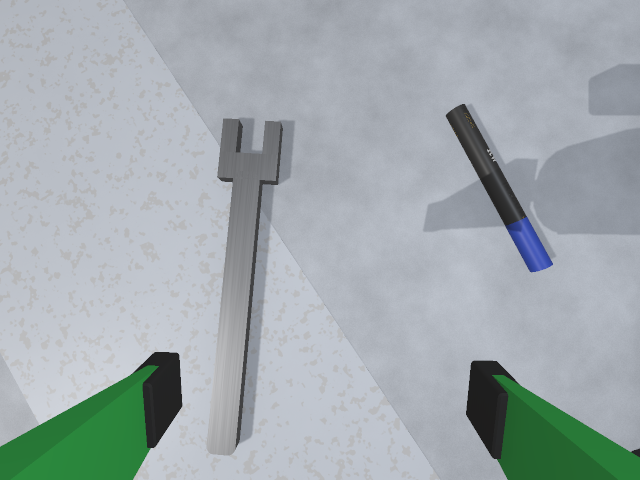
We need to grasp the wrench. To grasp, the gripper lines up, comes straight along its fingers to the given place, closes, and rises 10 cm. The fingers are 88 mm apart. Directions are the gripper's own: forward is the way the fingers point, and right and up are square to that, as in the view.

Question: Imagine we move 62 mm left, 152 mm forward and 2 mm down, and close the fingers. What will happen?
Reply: It's held firmly, and lifts cleanly.

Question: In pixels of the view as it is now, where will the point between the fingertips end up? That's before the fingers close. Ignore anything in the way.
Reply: (245, 266)

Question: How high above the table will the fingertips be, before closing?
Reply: 8 mm

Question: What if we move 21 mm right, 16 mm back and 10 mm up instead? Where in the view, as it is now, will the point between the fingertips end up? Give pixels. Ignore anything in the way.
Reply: (408, 388)

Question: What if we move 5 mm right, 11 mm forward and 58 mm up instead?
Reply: (341, 194)
